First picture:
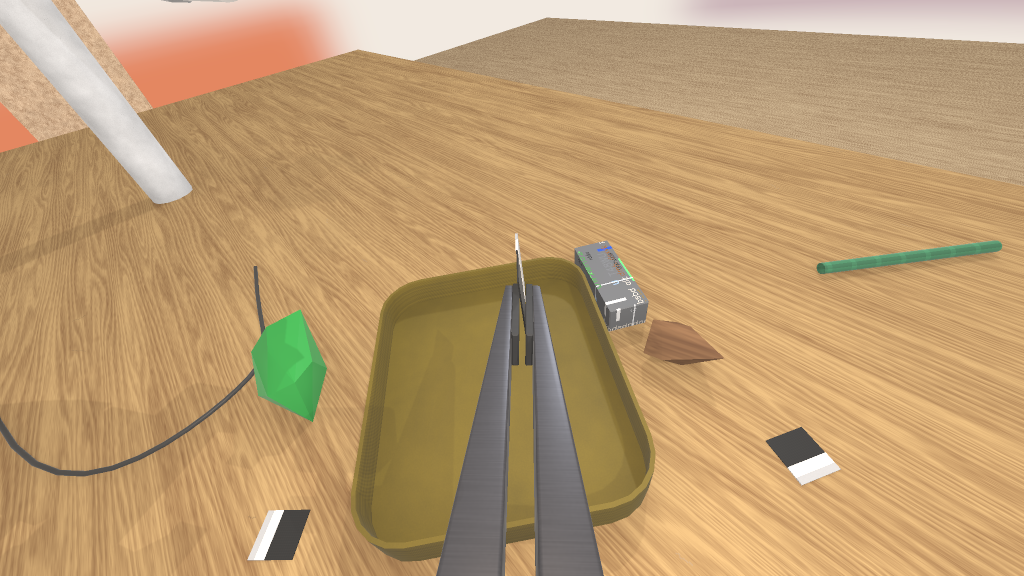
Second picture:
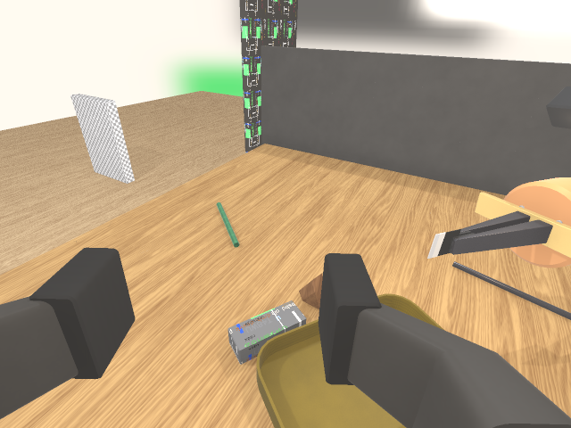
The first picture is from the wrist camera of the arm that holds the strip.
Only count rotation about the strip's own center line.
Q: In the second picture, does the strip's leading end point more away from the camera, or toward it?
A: Toward

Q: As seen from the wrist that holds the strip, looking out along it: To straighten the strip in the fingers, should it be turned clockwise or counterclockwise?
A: Clockwise
